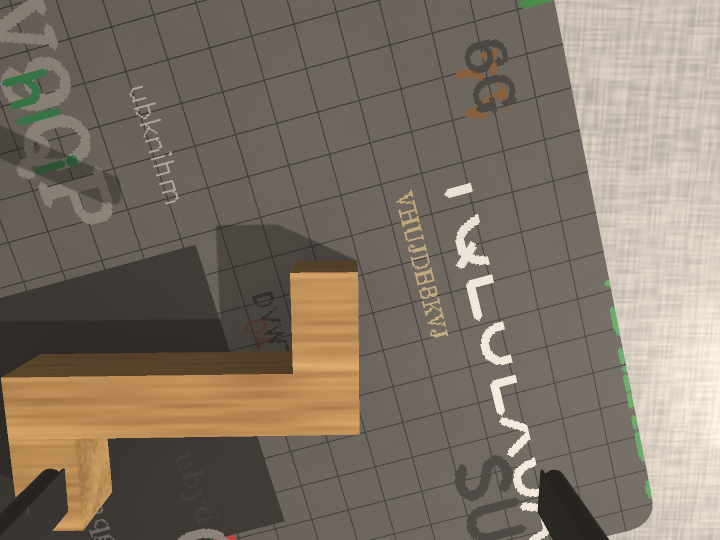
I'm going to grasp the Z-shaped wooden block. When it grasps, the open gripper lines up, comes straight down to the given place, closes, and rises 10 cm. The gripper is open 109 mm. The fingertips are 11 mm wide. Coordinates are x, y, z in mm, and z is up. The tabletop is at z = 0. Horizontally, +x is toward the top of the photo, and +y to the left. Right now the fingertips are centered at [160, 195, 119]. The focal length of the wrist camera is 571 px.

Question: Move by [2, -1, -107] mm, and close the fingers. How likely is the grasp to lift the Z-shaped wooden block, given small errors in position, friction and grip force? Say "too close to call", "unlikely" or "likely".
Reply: too close to call
